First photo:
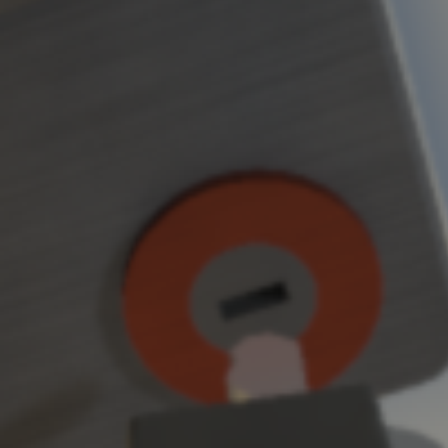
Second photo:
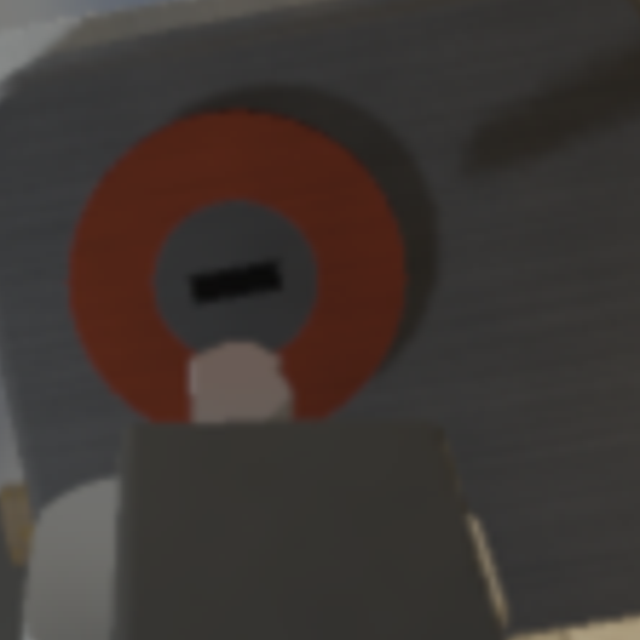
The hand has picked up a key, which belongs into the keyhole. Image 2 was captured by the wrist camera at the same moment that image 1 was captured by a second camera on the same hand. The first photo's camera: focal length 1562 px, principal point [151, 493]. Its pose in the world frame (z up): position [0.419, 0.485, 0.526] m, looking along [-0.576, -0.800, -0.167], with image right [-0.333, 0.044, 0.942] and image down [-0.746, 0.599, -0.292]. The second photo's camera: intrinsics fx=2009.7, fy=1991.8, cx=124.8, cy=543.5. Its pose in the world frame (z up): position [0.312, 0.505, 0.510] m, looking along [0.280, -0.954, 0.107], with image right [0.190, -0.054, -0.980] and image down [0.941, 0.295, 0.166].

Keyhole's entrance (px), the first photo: [253, 301]
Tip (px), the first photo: [260, 346]
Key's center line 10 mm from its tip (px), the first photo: [265, 389]
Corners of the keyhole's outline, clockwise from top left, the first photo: [215, 301], [283, 279], [290, 300], [223, 322]
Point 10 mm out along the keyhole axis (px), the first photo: [263, 353]
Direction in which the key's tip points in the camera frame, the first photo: [0.02, -0.46, 0.89]
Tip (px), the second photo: [238, 357]
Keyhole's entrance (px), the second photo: [235, 282]
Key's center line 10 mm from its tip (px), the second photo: [243, 412]
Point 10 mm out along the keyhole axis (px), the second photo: [235, 305]
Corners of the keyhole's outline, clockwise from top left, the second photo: [187, 274], [278, 258], [283, 289], [193, 306]
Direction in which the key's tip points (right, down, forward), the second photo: [0.02, -0.46, 0.89]
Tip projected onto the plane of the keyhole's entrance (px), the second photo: [238, 322]
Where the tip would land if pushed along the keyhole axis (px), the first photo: [246, 274]

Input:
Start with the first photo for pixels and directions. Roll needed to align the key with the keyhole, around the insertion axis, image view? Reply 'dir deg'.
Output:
ccw 11

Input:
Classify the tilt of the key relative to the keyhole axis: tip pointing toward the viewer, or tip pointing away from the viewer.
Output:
Away

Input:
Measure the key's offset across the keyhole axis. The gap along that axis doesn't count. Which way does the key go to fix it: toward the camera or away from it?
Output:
Away from the camera, 3.2 mm.

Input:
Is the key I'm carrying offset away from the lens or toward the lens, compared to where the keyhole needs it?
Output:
It's offset toward the lens.

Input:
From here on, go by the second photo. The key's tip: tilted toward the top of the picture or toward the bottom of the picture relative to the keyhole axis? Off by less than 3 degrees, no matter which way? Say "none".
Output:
Up

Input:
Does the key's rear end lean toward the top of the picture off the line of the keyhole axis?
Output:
No
